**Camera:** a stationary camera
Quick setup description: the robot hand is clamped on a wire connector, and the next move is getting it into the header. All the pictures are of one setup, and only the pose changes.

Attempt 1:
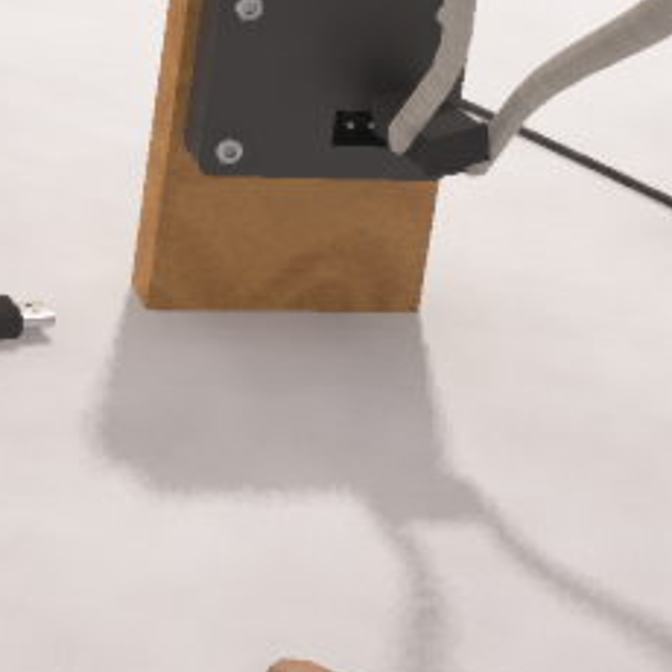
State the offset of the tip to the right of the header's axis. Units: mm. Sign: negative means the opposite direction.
6.0
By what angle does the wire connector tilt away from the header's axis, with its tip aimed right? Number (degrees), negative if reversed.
-8

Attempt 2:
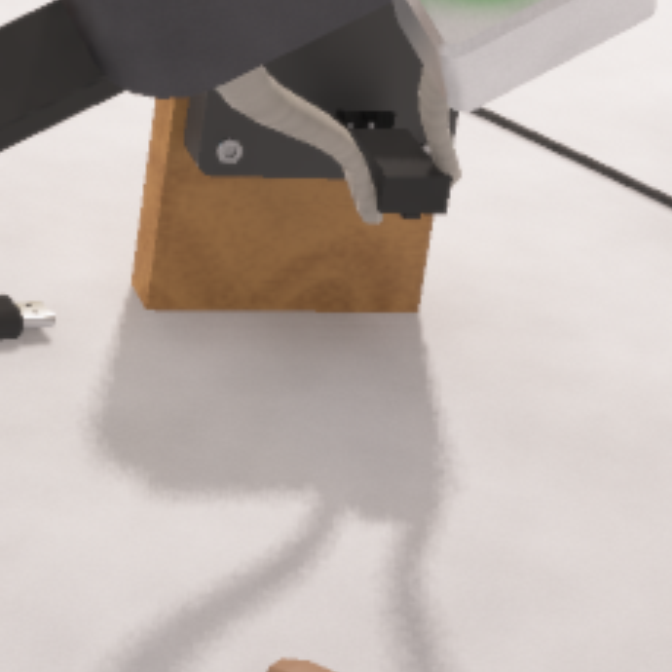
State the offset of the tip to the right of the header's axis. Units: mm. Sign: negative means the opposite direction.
0.0
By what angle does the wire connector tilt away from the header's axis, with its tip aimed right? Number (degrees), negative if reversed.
0
